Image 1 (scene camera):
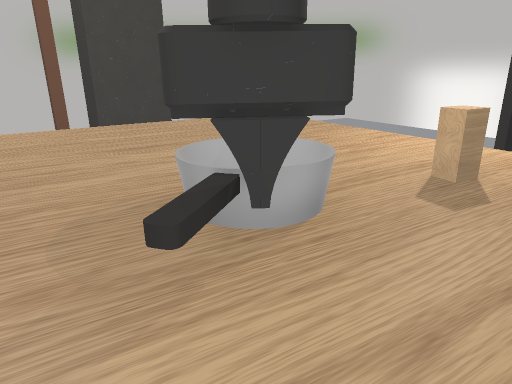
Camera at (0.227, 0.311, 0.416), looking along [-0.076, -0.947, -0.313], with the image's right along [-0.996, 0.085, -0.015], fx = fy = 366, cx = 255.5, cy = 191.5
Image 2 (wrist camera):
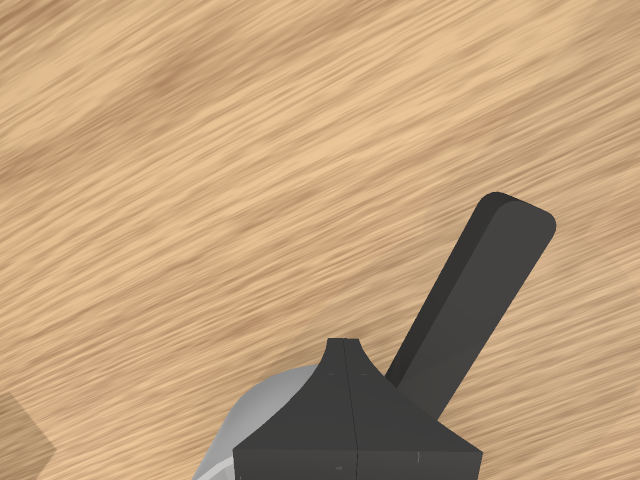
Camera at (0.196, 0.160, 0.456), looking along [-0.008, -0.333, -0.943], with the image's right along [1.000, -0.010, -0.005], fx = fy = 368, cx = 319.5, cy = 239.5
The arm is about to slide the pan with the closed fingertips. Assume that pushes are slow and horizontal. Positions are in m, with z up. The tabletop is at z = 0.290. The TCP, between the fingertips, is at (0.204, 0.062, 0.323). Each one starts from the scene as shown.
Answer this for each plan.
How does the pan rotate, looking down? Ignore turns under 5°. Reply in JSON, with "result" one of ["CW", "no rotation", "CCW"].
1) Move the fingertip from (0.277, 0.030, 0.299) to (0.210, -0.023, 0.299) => {"result": "no rotation"}
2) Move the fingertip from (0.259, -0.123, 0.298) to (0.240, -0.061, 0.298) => {"result": "CCW"}
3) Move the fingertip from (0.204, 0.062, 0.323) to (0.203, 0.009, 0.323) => {"result": "no rotation"}
